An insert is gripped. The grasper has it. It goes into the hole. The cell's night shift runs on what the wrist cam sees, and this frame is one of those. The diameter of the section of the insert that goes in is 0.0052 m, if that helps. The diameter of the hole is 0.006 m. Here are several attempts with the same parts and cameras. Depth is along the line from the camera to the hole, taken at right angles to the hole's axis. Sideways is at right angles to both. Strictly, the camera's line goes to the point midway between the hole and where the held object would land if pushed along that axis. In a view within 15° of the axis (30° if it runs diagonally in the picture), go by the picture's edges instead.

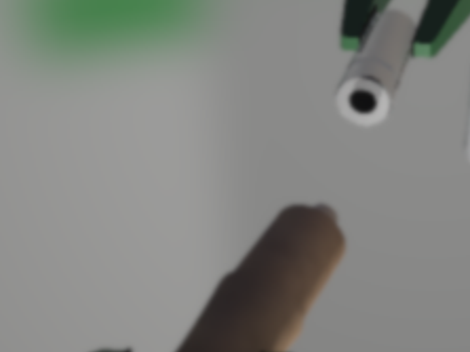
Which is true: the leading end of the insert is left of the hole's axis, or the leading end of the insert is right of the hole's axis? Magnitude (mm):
1.8 mm right
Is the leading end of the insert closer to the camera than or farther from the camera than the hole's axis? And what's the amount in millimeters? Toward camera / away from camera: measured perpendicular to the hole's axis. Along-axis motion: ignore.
4.8 mm farther
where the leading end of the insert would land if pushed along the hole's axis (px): (363, 122)

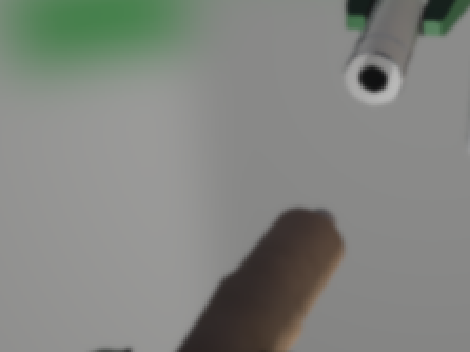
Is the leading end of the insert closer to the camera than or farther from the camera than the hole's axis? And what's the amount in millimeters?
16.1 mm farther
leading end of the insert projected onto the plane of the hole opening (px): (352, 143)

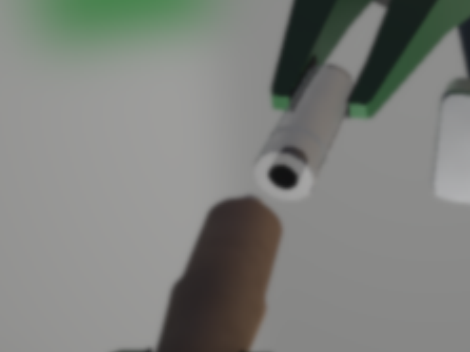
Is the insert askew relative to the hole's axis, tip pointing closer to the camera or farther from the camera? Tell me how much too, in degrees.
4° farther
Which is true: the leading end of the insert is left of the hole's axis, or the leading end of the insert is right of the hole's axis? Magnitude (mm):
2.6 mm left
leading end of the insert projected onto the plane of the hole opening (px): (268, 173)

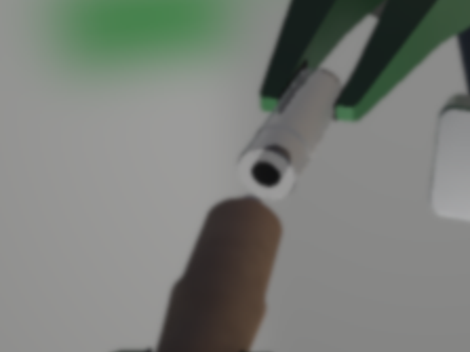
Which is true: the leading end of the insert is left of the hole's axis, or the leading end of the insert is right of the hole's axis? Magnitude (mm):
0.8 mm right
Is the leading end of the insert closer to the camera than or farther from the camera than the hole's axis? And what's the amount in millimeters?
1.0 mm closer
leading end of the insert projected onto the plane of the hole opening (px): (271, 172)

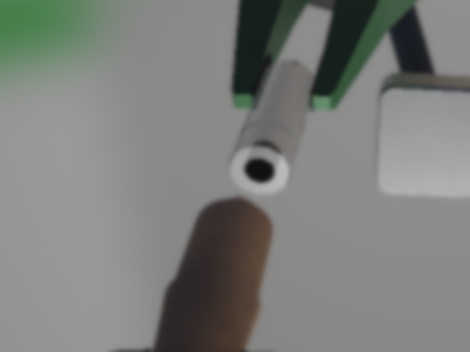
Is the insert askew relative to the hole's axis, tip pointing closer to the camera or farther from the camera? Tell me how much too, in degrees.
1° farther
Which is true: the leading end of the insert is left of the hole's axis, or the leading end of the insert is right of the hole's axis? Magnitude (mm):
1.0 mm left
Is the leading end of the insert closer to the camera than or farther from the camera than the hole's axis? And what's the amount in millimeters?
0.5 mm farther
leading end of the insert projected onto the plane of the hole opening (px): (253, 171)

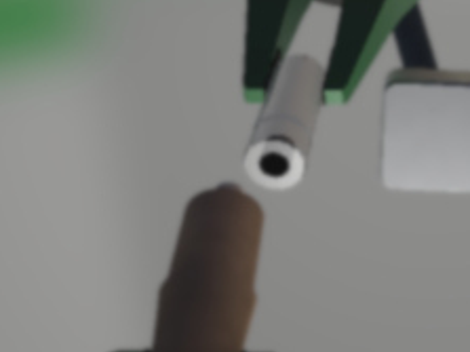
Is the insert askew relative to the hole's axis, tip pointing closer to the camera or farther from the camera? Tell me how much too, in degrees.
3° closer
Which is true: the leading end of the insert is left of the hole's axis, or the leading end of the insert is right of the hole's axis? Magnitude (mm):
6.1 mm left
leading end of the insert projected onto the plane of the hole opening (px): (242, 155)
